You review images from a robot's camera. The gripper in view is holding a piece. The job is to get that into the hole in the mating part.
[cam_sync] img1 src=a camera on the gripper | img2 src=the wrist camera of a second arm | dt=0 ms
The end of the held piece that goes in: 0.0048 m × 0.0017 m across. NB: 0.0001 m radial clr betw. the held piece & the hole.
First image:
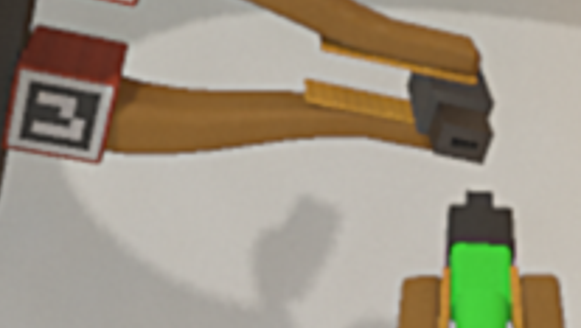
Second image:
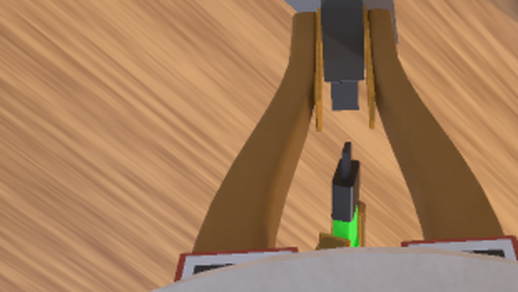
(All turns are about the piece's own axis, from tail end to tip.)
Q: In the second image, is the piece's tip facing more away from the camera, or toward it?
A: Toward

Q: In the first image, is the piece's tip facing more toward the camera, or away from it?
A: Away
